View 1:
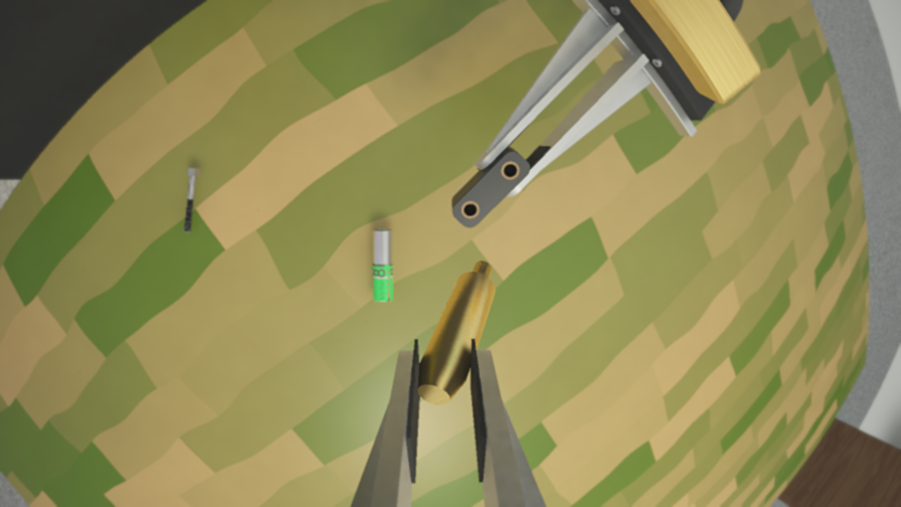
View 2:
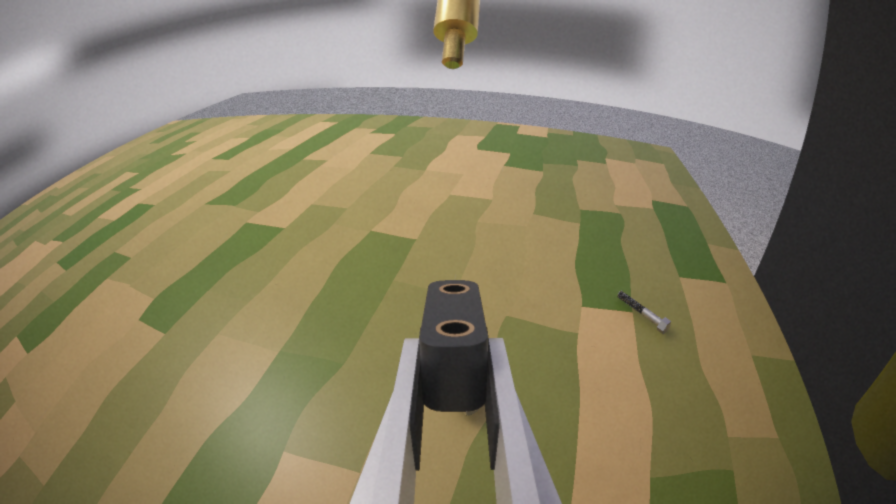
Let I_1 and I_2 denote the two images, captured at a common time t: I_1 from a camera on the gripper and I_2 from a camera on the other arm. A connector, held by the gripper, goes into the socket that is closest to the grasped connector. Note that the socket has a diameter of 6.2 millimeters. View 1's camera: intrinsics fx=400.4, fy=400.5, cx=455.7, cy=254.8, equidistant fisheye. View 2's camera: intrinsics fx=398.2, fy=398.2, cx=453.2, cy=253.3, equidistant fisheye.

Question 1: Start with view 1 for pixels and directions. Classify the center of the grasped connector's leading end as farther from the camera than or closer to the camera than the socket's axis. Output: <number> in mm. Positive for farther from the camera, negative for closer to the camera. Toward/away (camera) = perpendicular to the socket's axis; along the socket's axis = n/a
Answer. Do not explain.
0.1
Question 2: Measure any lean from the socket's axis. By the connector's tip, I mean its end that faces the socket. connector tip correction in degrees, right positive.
-20
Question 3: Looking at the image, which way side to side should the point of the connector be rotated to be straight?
Left
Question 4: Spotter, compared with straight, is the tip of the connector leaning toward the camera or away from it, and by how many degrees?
Toward the camera, 7°
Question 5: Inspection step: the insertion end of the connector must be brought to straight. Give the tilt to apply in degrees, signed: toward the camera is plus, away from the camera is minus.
-7°
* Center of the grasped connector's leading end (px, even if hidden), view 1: [483, 266]
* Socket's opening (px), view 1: [470, 209]
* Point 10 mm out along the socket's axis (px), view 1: [472, 216]
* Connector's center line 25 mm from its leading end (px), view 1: [463, 320]
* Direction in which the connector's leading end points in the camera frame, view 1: [0.27, -0.55, 0.79]
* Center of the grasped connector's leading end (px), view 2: [452, 65]
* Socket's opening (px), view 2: [454, 288]
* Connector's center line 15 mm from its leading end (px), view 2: [456, 21]
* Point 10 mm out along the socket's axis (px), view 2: [454, 253]
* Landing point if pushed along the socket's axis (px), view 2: [454, 288]
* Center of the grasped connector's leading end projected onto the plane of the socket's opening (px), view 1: [470, 210]
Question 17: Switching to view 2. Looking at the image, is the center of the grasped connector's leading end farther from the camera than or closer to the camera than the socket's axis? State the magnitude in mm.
0.1 mm farther
